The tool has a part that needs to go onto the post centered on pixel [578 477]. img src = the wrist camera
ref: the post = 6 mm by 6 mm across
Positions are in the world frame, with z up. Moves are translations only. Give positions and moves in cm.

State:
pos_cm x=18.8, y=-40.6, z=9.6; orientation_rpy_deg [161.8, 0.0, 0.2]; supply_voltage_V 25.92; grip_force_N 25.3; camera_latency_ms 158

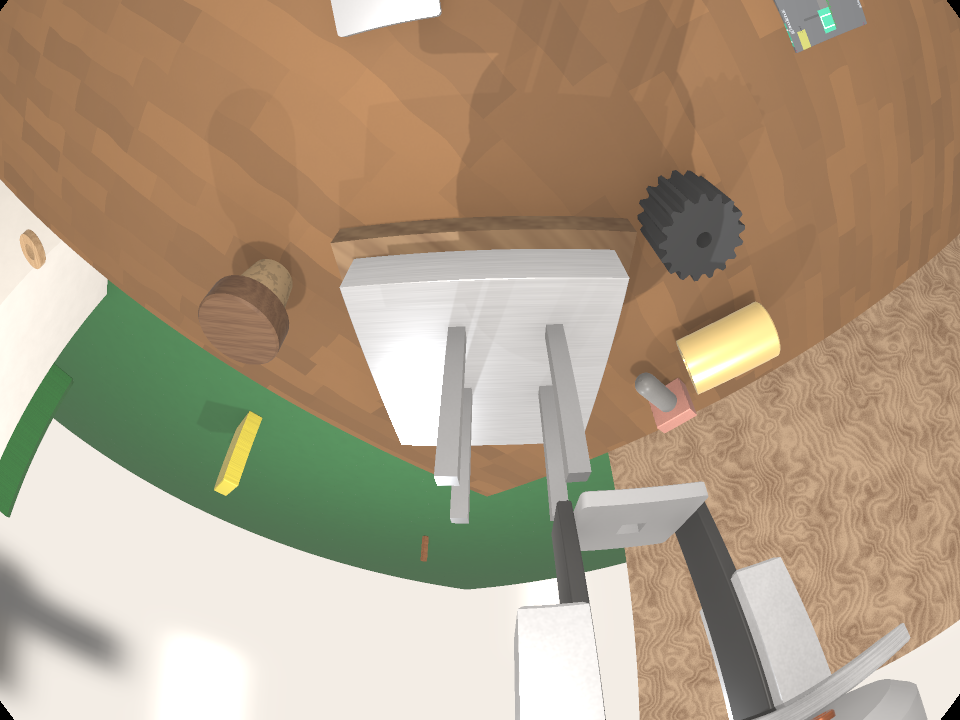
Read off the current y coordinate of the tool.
-40.6 cm
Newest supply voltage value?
25.92 V
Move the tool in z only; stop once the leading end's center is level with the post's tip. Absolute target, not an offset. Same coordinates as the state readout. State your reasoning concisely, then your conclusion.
Now at x=18.8, y=-40.6, z=9.6
Move by x=0.0, y=0.0, z=-1.1
x: 18.8 + 0.0 = 18.8
y: -40.6 + 0.0 = -40.6
z: 9.6 - 1.1 = 8.5
Final answer: x=18.8, y=-40.6, z=8.5
